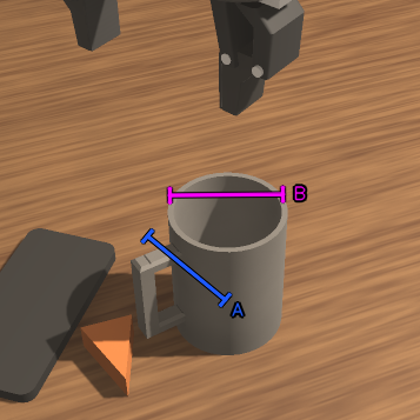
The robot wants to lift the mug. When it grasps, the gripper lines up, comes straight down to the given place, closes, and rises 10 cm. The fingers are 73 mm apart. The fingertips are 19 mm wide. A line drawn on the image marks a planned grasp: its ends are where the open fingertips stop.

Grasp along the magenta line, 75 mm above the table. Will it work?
No.
